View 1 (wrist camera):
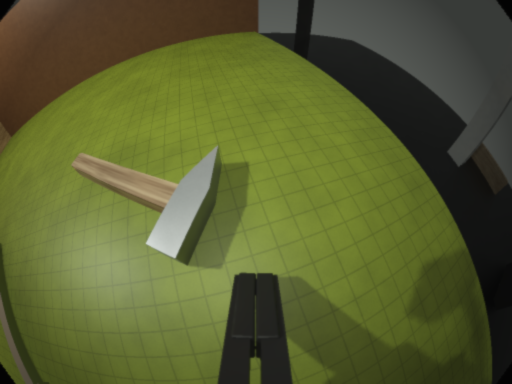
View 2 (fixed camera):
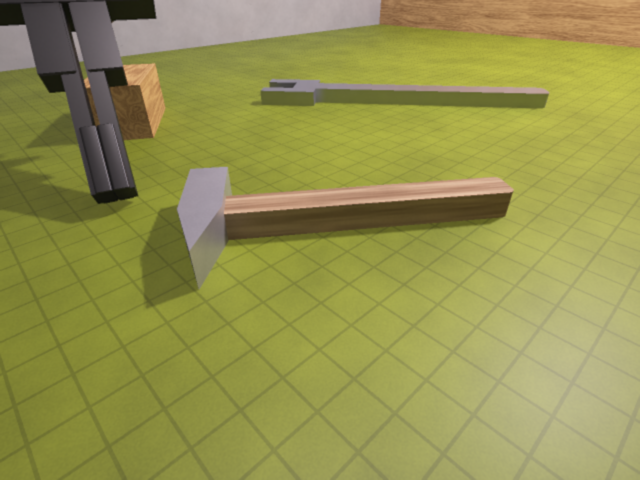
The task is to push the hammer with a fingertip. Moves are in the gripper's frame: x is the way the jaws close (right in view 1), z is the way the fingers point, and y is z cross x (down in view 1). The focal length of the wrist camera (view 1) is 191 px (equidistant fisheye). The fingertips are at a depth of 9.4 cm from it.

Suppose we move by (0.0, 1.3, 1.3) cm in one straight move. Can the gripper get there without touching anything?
No

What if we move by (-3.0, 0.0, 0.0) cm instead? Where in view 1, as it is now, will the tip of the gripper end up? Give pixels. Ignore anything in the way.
(201, 282)
